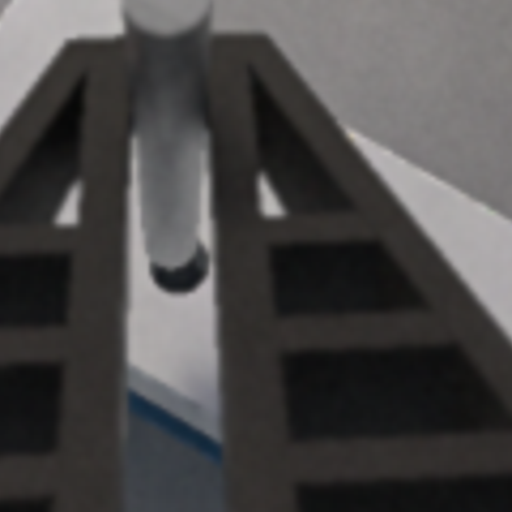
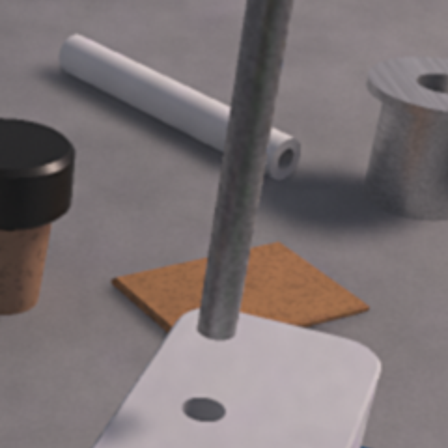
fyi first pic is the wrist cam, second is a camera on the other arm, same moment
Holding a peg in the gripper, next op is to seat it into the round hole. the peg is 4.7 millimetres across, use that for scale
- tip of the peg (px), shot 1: (170, 239)
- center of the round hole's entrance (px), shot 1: (179, 263)
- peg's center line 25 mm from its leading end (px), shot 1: (169, 178)
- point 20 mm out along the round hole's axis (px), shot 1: (179, 222)
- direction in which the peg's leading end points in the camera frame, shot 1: [-0.08, 0.39, 0.92]
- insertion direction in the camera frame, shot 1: [-0.08, 0.39, 0.92]
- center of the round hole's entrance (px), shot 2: (203, 409)
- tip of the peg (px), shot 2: (216, 330)
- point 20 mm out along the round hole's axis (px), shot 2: (227, 265)
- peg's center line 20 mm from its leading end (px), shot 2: (242, 171)
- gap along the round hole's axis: 0.0109 m
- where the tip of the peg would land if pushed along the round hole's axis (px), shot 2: (204, 406)
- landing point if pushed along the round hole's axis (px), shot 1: (171, 261)

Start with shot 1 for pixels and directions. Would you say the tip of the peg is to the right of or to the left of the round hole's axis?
left

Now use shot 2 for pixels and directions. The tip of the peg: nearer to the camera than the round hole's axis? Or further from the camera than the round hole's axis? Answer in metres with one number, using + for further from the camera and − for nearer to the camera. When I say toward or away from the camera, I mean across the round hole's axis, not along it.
0.0008

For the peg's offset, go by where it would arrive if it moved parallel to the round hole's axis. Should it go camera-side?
Yes.
